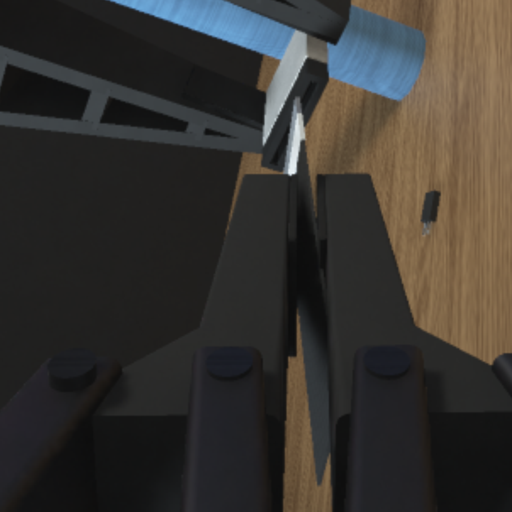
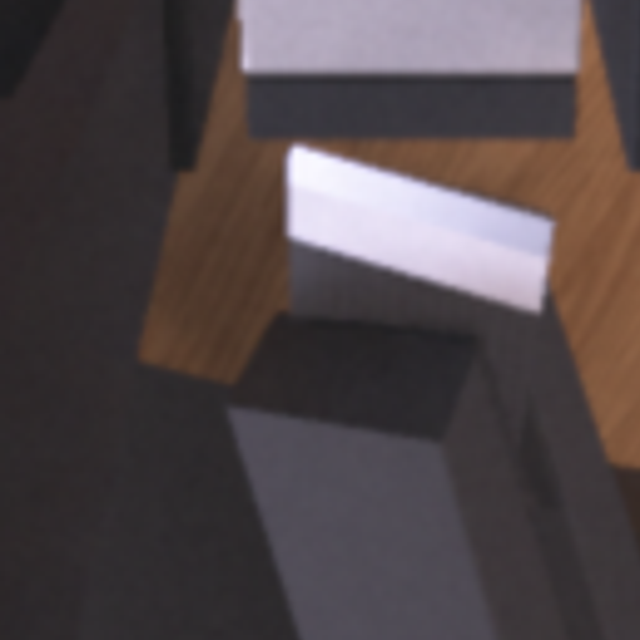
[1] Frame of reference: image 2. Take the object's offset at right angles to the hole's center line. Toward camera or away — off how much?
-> 0.7 mm toward the camera.

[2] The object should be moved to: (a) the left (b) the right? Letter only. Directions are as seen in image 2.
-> a

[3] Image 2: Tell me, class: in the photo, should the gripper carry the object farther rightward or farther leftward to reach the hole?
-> It should carry it farther leftward.

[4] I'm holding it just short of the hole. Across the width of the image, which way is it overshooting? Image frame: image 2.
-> To the right.

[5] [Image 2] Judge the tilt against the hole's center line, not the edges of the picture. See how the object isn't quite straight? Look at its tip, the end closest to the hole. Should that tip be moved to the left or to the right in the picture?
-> Left

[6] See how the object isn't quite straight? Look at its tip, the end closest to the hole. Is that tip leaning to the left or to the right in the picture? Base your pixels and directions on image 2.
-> Right

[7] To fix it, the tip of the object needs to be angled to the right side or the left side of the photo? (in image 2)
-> It needs to be angled to the left side.

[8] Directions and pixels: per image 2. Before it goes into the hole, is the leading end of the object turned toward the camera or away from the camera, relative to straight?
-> toward

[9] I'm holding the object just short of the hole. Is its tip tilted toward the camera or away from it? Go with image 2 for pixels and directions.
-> Toward the camera.
